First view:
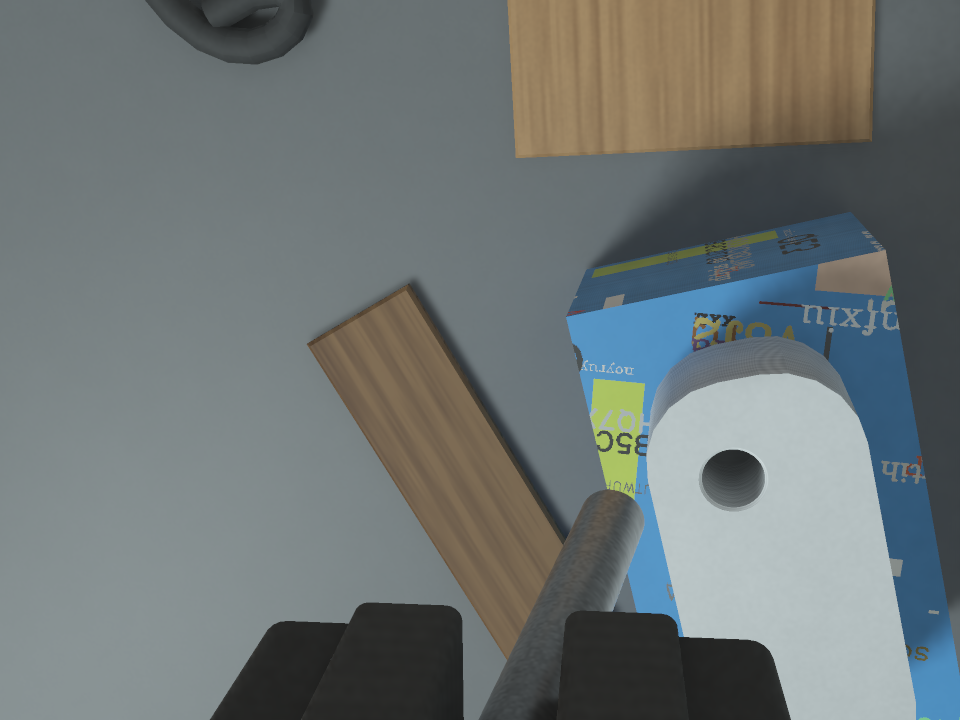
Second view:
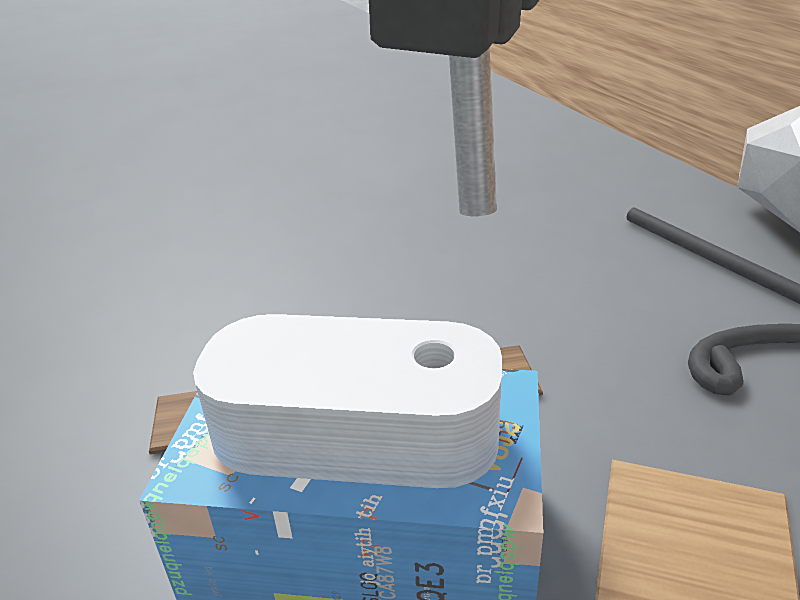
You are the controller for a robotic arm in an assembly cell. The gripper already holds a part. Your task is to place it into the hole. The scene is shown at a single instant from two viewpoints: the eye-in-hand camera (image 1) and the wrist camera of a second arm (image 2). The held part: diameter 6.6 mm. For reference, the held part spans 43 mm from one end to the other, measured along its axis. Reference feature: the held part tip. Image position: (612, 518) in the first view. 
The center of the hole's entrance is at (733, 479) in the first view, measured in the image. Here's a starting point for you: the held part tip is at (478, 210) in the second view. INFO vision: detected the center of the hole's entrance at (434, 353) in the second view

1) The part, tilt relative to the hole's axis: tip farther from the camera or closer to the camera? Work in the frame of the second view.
Closer
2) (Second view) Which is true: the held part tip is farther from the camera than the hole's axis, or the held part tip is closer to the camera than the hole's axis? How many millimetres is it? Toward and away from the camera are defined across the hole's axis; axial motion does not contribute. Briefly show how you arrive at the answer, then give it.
The second view: tip at (478, 210), hole at (434, 353)
The first view: tip at (612, 518), hole at (733, 479)
Let g be the gap along the axis, d the offset away from the second view's camera, and s the offset to the right in the second view
s ≈ 7.9 mm
In the second view it looks 25.0 mm out along the axis: 0.78 g + 0.63 d - 0.02 s = 25.0
In the first view it looks -12.4 mm across the axis (right is positive): -0.99 d - 0.17 s = -12.4
Solving: g = 23.2 mm, d = 11.2 mm
=> Farther, 11.2 mm
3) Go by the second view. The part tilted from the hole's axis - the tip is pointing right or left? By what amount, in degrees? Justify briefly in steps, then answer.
Tip at (478, 210)
20 mm back along its center line: (471, 94)
If it were straight, that would be at (480, 98)
The difference has a component of 8.0 px left
At about 6.19 px/mm, that's 8.0 / 6.19 = 1.3 mm
Its rear end leans asin(1.3 / 20) = 4° that way, so its tip points right
=> Right, 4 deg
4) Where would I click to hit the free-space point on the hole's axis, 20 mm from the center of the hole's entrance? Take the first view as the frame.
(740, 549)
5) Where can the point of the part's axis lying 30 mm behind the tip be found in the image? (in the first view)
(533, 701)
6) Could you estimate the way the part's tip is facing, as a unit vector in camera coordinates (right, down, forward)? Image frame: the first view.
[0.31, -0.37, 0.88]
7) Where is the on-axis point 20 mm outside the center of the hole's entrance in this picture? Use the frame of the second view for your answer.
(432, 259)
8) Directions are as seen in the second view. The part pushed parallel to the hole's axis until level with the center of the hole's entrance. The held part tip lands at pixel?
(476, 317)
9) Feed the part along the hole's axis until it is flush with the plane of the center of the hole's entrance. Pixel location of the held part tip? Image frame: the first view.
(624, 442)
